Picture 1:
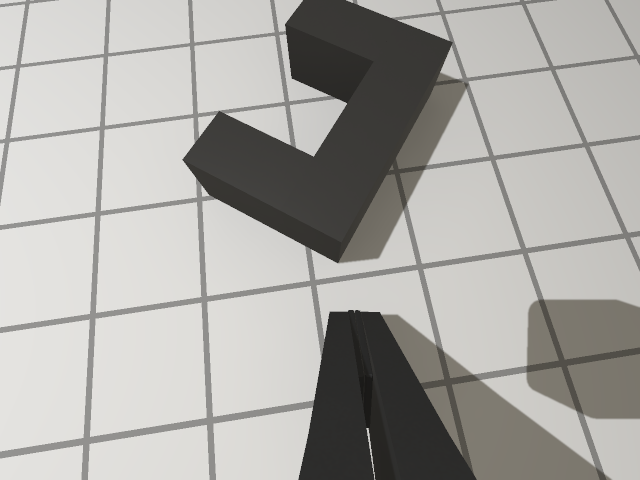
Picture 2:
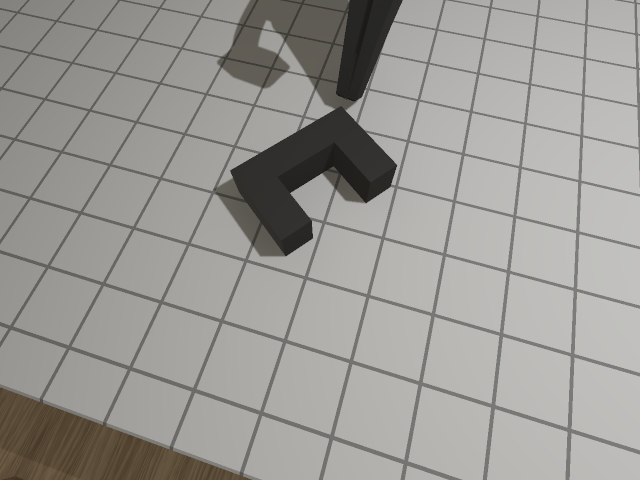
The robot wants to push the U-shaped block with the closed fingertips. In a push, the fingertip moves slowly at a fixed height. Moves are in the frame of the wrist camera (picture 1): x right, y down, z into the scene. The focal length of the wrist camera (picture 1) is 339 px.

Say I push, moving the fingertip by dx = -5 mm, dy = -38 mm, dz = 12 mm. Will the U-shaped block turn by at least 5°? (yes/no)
no
